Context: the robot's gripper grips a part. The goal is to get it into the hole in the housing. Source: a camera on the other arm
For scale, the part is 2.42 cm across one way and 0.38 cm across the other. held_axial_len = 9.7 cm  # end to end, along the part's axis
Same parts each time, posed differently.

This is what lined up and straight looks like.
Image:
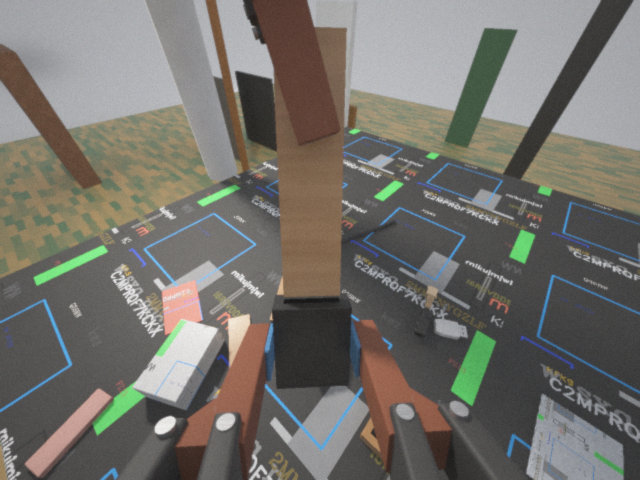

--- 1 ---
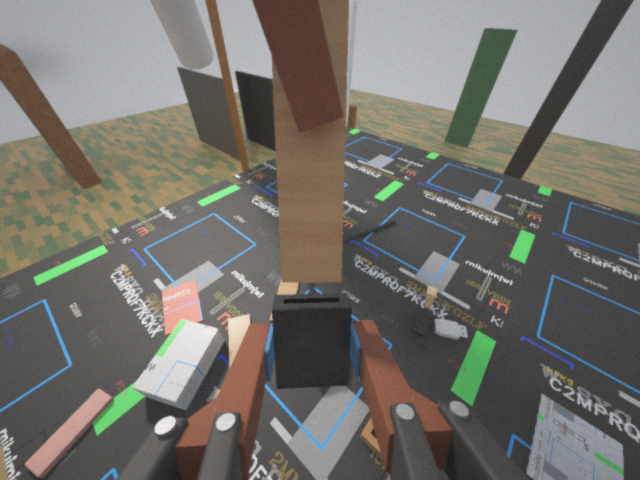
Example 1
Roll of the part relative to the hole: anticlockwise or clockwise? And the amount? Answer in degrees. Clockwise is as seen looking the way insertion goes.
3° clockwise

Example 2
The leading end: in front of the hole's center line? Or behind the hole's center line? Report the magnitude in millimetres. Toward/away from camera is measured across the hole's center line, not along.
4 mm in front

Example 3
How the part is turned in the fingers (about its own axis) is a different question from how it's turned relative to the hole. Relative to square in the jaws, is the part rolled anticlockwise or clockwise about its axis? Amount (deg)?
5° clockwise

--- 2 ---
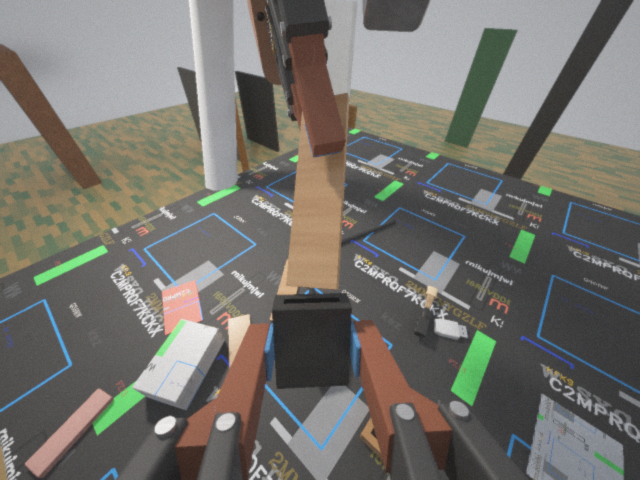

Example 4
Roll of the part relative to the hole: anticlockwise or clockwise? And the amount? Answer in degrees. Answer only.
23° clockwise

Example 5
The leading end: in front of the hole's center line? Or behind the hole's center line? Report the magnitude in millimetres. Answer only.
5 mm behind

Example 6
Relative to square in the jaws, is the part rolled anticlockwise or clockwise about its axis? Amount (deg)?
23° clockwise

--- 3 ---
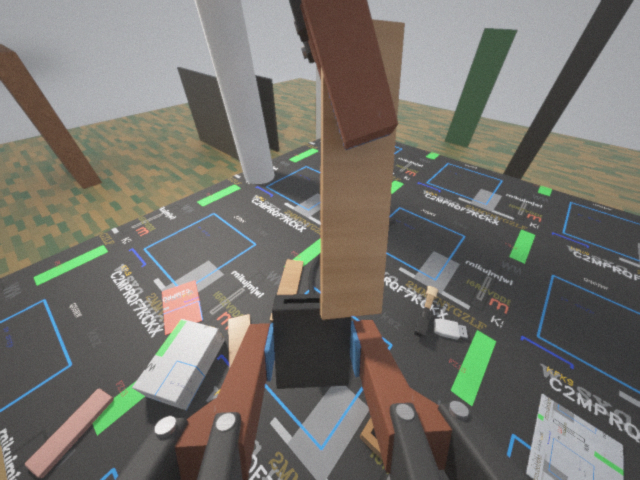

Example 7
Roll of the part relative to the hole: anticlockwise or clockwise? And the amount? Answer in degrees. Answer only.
7° anticlockwise

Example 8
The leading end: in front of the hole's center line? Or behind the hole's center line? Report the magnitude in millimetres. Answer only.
10 mm in front

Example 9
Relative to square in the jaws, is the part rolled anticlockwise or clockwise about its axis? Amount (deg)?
15° anticlockwise

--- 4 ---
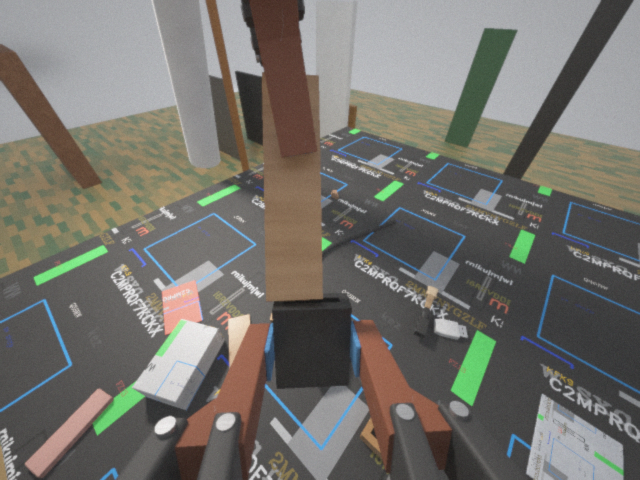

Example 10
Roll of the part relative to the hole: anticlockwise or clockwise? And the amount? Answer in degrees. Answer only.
3° anticlockwise

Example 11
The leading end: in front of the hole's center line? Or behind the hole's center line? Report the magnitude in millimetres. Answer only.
1 mm in front

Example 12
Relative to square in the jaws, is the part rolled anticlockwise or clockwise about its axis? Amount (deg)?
0°
